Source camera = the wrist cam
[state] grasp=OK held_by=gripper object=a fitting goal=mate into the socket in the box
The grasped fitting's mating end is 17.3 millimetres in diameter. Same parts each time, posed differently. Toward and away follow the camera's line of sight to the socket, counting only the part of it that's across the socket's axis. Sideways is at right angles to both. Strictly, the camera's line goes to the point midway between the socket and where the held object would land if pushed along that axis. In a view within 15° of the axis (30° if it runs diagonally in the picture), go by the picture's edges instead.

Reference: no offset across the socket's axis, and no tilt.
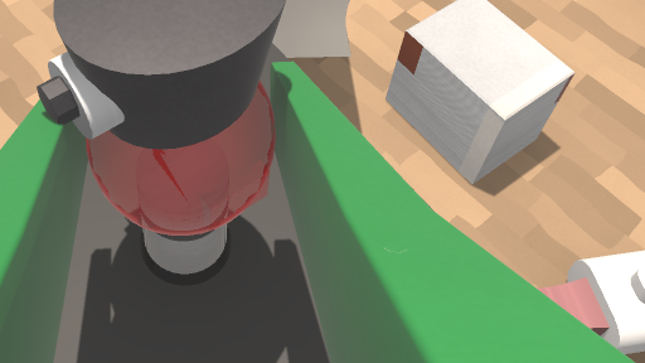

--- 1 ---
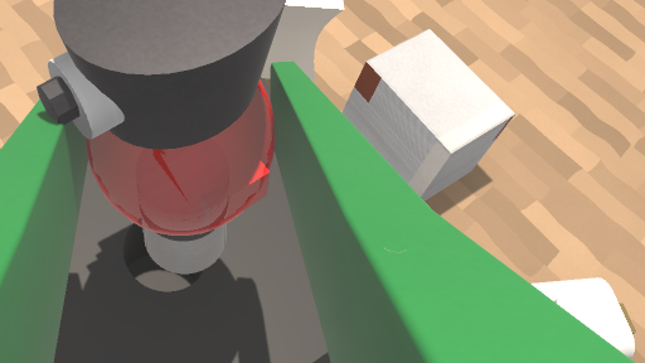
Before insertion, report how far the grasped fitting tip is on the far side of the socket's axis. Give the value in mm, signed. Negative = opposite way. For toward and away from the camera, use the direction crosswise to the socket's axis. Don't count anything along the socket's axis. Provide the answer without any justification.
-2.5

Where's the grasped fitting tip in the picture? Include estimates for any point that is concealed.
(185,236)

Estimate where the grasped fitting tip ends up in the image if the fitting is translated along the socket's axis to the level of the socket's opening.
(178,263)

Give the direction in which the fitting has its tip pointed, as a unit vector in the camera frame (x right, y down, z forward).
[0.01, 0.63, 0.78]

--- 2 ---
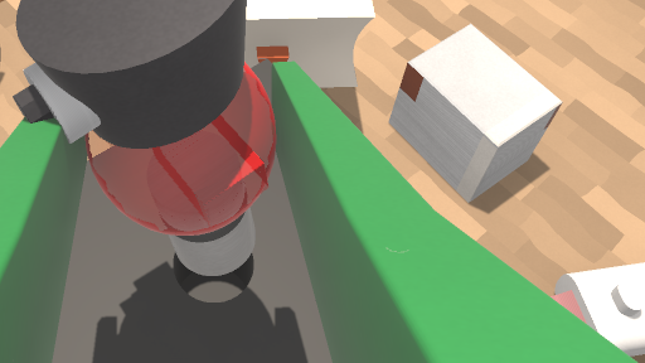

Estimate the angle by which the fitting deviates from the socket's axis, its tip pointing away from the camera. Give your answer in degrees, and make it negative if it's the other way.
-1

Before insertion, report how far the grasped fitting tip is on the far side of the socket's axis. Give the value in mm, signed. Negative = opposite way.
-6.5

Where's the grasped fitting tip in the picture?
(215,238)

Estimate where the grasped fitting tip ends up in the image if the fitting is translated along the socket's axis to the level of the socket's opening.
(214,289)

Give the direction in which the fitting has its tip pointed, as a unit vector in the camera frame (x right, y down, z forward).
[0.17, 0.64, 0.75]

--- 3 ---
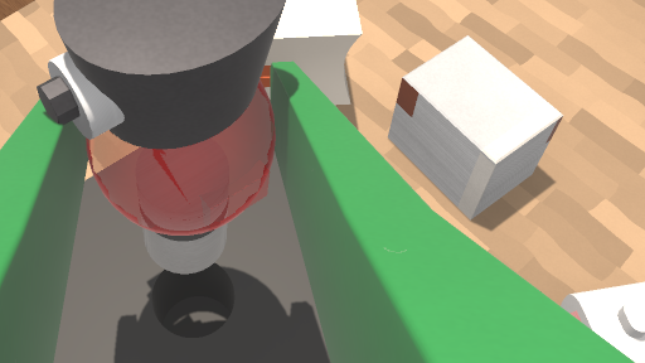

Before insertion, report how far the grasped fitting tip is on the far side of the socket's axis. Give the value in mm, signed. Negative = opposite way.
2.3

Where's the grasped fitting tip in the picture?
(185,236)

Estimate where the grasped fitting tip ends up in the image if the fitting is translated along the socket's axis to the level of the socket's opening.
(192,286)

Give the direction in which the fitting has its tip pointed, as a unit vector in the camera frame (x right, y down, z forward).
[0.01, 0.63, 0.78]

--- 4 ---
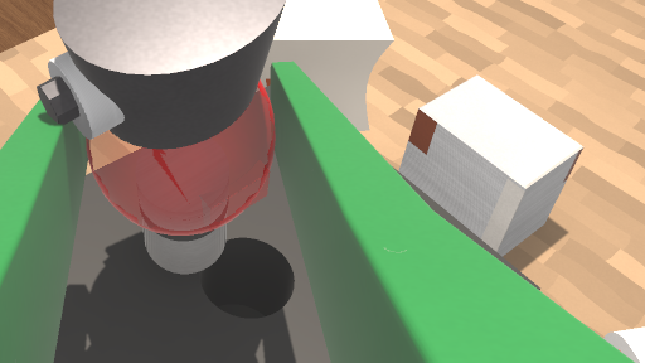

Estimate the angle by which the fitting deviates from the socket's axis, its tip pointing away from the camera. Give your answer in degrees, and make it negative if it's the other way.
13

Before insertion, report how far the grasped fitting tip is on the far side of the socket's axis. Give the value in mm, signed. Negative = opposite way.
6.3

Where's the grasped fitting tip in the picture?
(185,236)

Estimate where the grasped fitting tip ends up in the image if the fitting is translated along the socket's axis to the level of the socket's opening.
(184,242)

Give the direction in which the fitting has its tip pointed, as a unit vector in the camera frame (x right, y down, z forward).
[0.01, 0.63, 0.78]

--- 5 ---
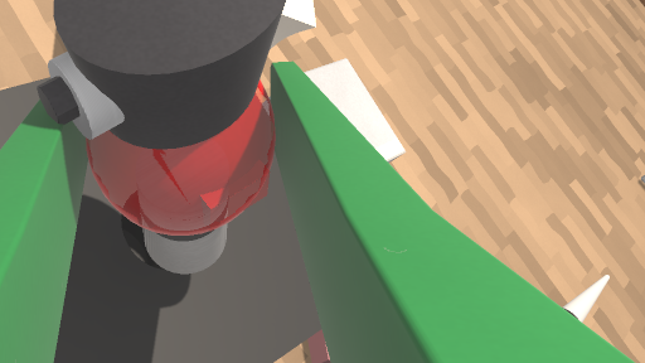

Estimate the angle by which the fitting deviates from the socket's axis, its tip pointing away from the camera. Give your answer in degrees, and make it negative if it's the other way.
22

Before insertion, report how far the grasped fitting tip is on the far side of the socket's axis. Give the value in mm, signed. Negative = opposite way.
-4.4

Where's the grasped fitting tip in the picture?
(185,236)

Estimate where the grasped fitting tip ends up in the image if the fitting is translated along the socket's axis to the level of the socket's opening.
(159,254)

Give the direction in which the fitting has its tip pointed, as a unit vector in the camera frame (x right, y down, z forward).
[0.01, 0.63, 0.78]

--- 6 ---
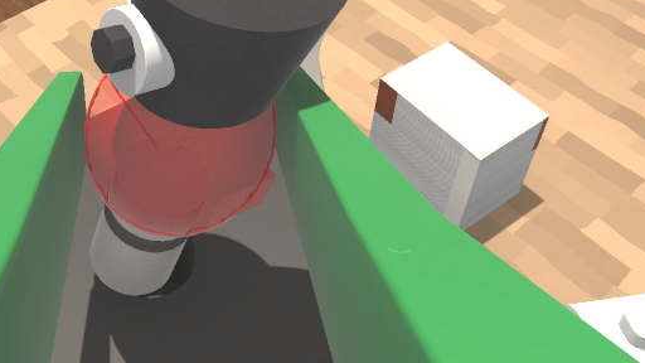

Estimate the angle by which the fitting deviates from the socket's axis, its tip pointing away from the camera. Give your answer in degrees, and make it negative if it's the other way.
2

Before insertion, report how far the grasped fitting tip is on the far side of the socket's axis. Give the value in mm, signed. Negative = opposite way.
-2.8

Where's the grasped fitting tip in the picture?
(131,258)

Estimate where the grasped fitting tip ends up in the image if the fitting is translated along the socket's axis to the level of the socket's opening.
(132,270)

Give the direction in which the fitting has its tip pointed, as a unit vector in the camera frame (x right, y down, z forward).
[-0.27, 0.72, 0.64]
